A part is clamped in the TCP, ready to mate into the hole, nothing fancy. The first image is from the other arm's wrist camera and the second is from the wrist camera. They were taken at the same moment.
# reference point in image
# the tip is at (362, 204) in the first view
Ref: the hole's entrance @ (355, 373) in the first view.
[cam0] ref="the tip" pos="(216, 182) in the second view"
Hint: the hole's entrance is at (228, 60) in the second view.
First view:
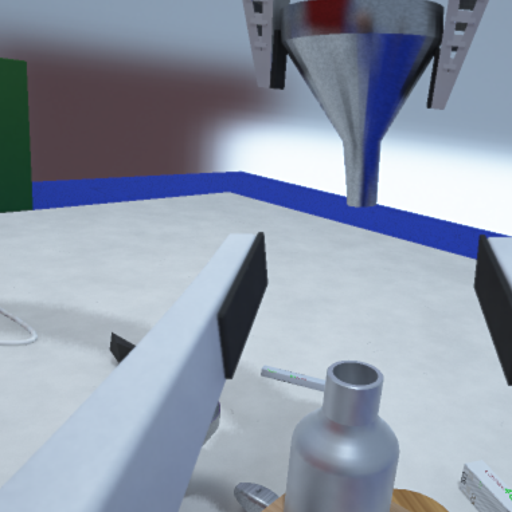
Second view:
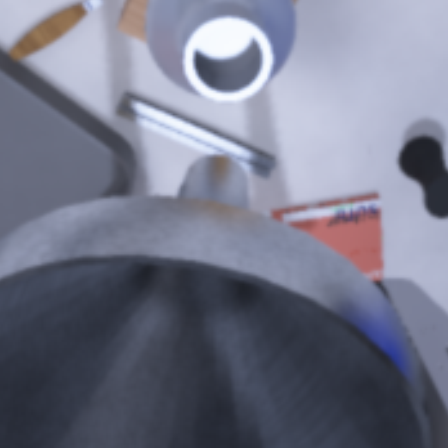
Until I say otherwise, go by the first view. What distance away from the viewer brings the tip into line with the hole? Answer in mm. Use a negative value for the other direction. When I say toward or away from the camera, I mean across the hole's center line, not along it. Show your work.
The first view: tip at (362, 204), hole at (355, 373)
The second view: tip at (216, 182), hole at (228, 60)
Let g be the gap along the axis, d the offset away from the first view's camera, and s the offset to the right in the first view
s ≈ -6.3 mm
In the first view it looks 61.0 mm out along the axis: 0.88 g + 0.47 d + 0.01 s = 61.0
In the second view it looks 20.3 mm out along the axis: 0.31 g - 0.94 d + 0.15 s = 20.3
Solving: g = 69.3 mm, d = 0.2 mm
=> -0.2
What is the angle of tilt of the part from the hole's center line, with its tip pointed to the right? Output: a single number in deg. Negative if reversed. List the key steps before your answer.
Tip at (362, 204)
50 mm back along its center line: (361, 60)
If it were straight, that would be at (380, 61)
The difference has a component of 19.1 px to the left
At about 2.91 px/mm, that's 19.1 / 2.91 = 6.6 mm
Its back end leans asin(6.6 / 50) = 8° that way, so its tip points to the right
=> 8
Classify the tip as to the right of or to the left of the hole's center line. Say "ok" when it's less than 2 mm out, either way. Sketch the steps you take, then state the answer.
Tip at (362, 204), hole at (355, 373)
Gap along the axis ≈ 69.1 mm
Pushed straight in, it lands at (340, 370)
Its miss has a component of 15.6 px to the left
Scale that way ≈ 2.47 px/mm
Offset = 15.6 / 2.47 = 6.3 mm
=> left
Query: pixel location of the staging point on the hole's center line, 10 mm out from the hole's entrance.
(358, 351)
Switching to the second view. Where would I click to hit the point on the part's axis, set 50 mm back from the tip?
(179, 378)
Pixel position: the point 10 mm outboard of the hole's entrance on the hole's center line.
(230, 72)
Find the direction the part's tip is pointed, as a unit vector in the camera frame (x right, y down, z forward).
[0.13, -0.48, 0.87]
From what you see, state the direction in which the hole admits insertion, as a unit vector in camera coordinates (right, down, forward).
[0.00, -0.48, 0.88]
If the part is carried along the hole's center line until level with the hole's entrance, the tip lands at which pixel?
(203, 60)
